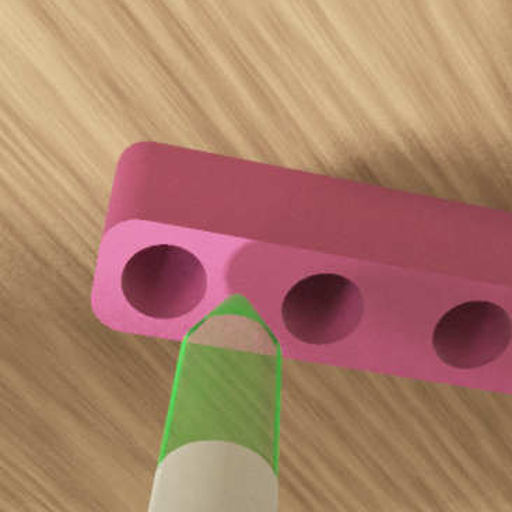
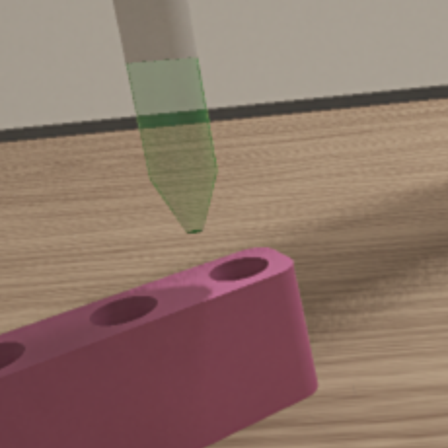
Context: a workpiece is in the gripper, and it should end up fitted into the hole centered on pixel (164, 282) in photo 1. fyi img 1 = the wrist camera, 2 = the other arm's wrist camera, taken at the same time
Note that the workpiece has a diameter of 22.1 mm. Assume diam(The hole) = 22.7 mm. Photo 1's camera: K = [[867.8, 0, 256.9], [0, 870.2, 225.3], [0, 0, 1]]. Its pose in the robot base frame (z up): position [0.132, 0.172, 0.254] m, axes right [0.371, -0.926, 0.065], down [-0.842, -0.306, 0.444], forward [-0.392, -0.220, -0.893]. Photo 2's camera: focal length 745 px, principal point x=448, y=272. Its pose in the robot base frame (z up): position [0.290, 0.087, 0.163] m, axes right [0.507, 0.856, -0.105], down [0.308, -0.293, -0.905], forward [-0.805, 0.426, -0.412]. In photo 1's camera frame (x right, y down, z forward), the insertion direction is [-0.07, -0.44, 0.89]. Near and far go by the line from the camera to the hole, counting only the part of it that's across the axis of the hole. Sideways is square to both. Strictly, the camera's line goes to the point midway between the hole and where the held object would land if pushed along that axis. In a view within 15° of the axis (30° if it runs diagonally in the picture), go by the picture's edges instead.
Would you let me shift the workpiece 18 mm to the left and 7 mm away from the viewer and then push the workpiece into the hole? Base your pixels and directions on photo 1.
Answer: Not yet. Tilt the workpiece's rear end 6.2 degrees to the right and 3.5 degrees toward the viewer, pivoting on its tip. Then make that move, and guide it straight in.
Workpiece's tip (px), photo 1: x=236, y=303
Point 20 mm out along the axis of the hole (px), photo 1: x=161, y=324
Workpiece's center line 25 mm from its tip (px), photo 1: x=229, y=371
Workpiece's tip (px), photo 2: x=194, y=231
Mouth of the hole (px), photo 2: x=239, y=268
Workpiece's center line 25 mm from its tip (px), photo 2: x=181, y=159
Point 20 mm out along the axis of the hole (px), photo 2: x=227, y=219
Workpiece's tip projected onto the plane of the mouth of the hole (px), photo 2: x=210, y=291
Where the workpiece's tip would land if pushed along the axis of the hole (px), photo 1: x=233, y=256
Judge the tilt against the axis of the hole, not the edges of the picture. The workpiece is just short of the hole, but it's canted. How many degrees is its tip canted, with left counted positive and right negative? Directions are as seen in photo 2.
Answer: +3.6°
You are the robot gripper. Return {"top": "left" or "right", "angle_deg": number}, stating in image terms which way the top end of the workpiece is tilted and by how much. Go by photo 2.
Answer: {"top": "right", "angle_deg": 3.6}
